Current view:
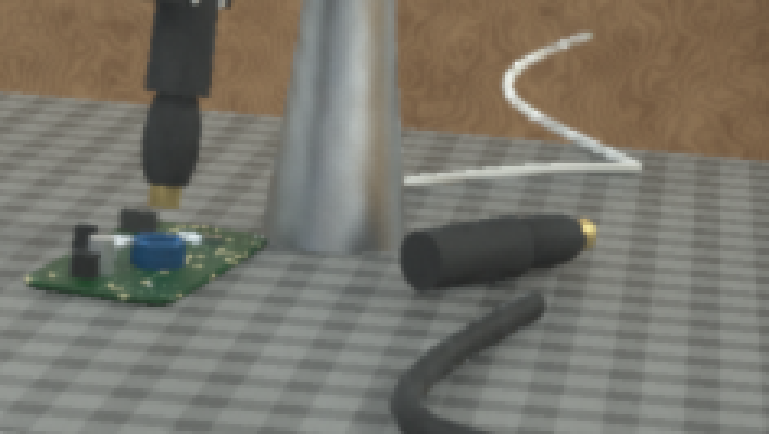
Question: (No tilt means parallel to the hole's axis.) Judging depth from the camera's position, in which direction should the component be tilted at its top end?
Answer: Toward the camera's position

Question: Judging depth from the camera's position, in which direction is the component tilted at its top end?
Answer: Away from the camera's position

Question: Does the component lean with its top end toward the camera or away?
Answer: away

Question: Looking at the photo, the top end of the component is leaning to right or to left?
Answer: right

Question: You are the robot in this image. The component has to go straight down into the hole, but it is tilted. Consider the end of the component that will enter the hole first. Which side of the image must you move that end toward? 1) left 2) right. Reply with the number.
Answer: 2
